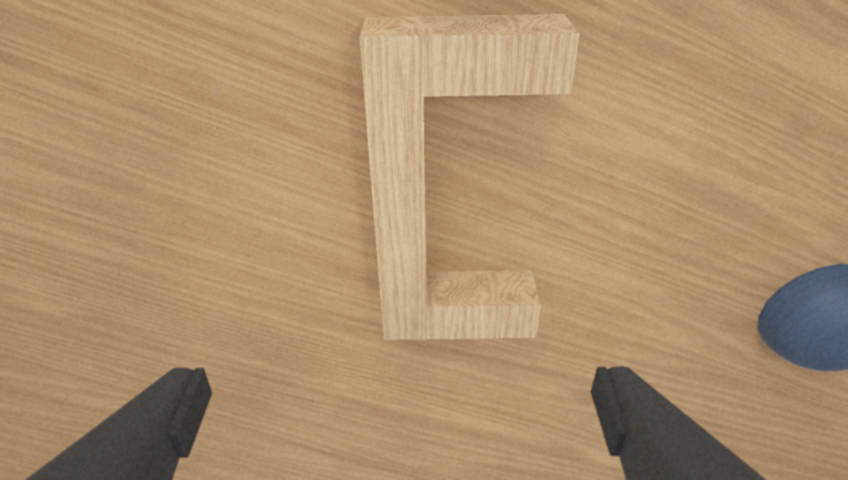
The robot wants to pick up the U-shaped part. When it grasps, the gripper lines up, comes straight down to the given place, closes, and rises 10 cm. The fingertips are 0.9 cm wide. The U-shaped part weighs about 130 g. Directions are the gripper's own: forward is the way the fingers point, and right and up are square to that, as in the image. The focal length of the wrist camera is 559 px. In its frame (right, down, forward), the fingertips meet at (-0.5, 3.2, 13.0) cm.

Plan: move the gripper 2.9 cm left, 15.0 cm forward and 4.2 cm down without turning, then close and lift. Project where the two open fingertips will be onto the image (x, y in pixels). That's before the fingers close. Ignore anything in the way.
(262, 196) and (442, 196)

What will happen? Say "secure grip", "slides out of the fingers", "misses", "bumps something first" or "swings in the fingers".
secure grip

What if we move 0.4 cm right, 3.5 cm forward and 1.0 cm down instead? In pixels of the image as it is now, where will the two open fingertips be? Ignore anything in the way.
(267, 310) and (570, 309)

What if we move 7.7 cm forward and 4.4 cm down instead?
(294, 299) and (523, 299)

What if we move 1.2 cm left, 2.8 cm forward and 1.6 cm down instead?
(210, 339) and (518, 338)

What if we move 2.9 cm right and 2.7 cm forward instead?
(346, 300) and (673, 299)
